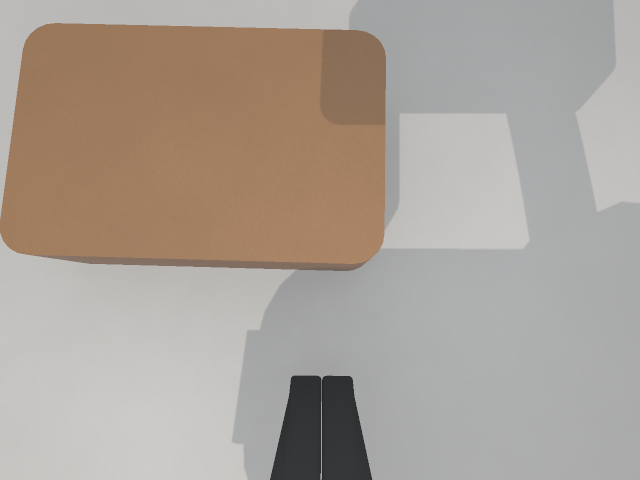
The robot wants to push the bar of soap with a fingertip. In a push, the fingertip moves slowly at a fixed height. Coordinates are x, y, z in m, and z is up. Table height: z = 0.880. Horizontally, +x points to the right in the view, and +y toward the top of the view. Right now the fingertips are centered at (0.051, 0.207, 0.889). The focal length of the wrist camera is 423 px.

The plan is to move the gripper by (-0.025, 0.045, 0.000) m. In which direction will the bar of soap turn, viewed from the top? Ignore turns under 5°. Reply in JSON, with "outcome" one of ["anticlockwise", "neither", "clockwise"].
{"outcome": "neither"}

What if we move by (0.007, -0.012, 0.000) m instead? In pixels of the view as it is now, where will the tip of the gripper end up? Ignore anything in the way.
(350, 447)
